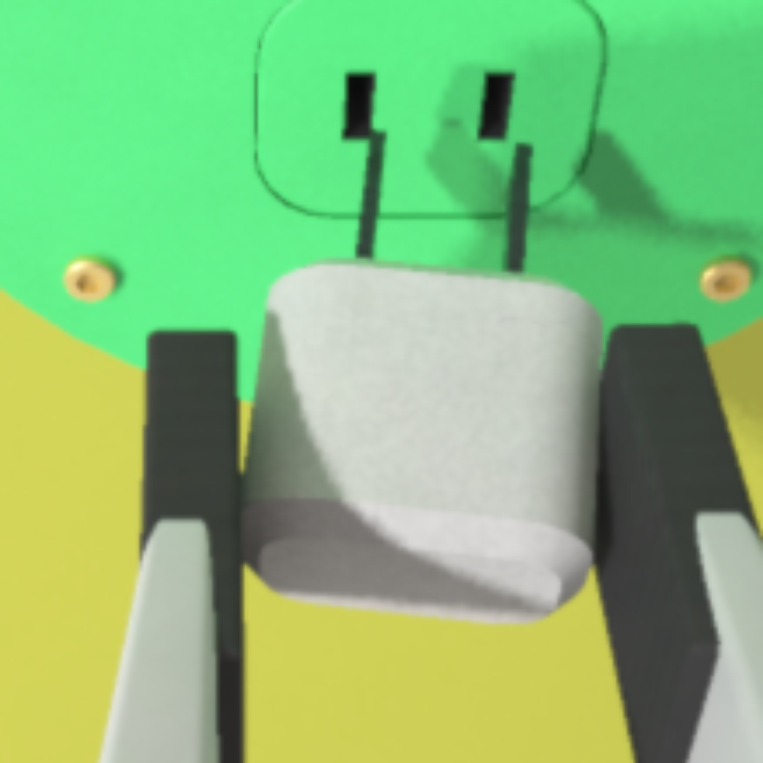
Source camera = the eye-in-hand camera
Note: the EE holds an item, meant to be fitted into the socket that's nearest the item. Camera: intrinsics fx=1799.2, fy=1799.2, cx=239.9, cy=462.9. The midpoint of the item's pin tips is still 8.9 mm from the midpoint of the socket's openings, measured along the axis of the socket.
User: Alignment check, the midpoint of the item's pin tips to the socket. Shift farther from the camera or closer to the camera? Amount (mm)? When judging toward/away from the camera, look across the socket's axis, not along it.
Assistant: 1 mm farther
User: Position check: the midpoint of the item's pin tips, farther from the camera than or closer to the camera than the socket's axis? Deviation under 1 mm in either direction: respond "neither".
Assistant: neither
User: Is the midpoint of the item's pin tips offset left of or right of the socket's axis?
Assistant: Right
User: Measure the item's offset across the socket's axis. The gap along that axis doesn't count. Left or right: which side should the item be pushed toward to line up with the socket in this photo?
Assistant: left
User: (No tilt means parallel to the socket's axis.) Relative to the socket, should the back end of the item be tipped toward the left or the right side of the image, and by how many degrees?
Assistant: Toward the right side, 12 degrees
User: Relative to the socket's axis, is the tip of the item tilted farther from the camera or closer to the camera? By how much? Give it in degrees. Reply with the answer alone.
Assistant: 16° closer
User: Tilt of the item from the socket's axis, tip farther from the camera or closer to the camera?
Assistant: Closer
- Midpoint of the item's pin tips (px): (448, 155)
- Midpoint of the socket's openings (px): (427, 106)
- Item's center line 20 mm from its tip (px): (430, 348)
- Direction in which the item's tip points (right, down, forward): [0.13, -0.88, 0.45]
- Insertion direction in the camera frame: [-0.02, -0.71, 0.71]
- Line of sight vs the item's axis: 53°
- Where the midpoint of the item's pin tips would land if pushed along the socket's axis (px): (439, 99)
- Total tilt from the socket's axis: 20°
